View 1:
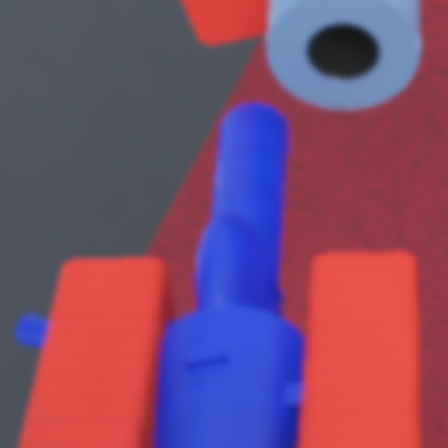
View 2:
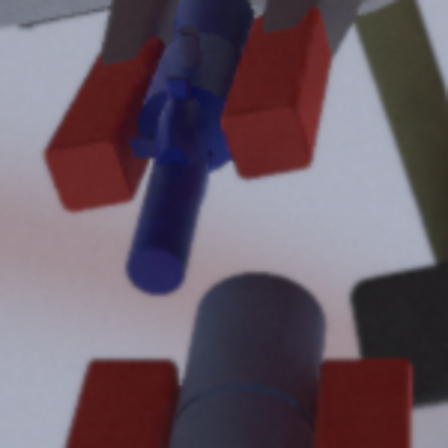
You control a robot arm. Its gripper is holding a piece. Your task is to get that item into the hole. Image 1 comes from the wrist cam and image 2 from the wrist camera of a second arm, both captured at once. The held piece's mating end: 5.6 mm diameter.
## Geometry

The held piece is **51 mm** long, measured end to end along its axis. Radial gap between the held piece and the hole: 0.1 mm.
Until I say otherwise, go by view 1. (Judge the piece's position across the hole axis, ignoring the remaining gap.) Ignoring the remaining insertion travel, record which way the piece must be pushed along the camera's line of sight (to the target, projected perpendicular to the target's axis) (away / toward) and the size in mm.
Toward, 8.7 mm

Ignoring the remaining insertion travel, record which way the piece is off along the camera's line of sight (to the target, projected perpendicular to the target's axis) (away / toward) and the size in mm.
Away, 8.7 mm

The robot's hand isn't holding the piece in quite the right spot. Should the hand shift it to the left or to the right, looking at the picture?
It should shift it to the right.

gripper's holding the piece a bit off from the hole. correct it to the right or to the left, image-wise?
to the right
